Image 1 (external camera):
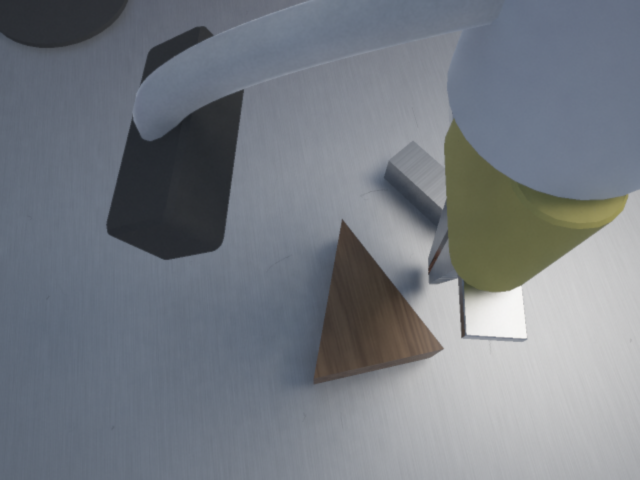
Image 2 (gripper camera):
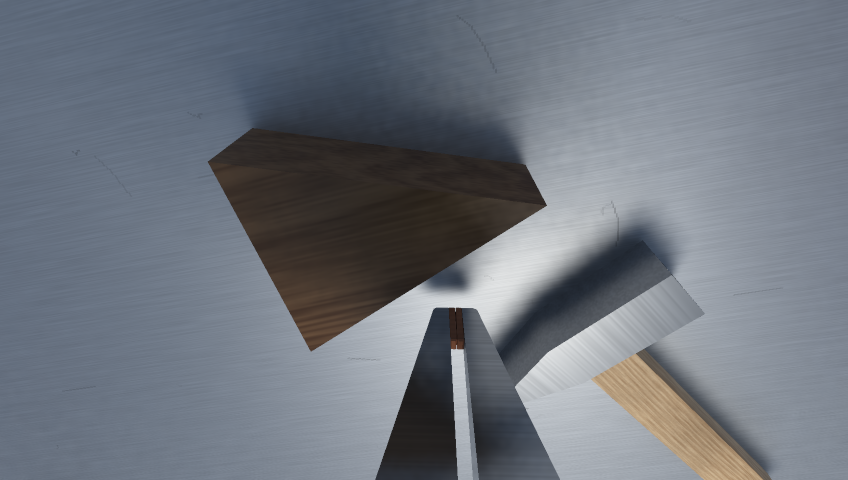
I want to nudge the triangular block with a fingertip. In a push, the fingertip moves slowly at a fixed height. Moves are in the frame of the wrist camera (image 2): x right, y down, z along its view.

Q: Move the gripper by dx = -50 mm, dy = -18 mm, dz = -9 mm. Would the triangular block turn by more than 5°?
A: Yes.

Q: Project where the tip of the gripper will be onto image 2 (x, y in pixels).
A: (312, 265)

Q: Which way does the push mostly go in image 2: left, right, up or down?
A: left

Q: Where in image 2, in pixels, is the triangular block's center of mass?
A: (361, 223)

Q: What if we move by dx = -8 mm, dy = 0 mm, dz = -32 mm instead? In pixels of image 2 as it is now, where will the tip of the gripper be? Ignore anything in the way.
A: (435, 329)
